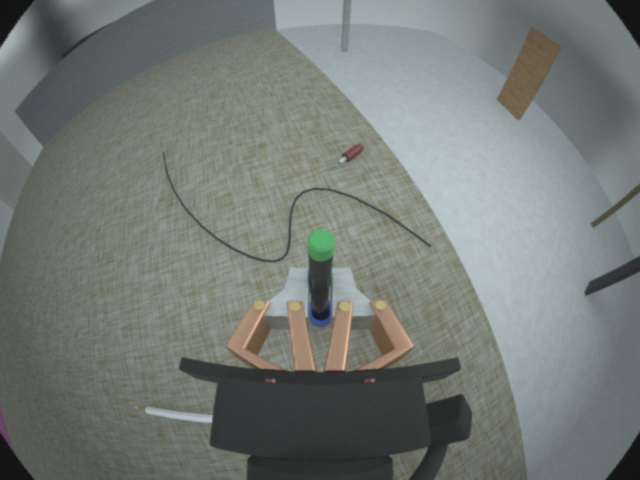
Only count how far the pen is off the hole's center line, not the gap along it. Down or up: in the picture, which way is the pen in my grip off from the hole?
down

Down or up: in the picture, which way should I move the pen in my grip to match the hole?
up

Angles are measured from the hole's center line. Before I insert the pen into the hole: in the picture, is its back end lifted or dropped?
Lifted

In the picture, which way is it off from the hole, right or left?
left

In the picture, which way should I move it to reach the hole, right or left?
right

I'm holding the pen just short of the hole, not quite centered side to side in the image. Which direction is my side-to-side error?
Leftward.
